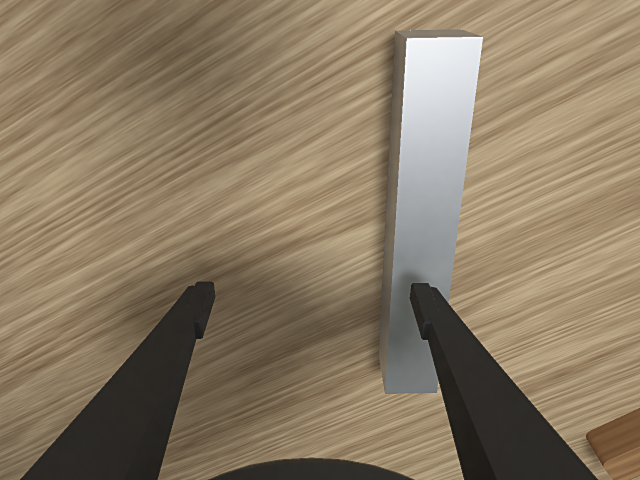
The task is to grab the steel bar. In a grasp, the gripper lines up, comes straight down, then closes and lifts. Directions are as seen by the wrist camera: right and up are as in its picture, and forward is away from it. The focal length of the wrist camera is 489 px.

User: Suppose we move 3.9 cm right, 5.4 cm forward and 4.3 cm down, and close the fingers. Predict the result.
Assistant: It swings in the fingers, since they grip too far from its center of mass.
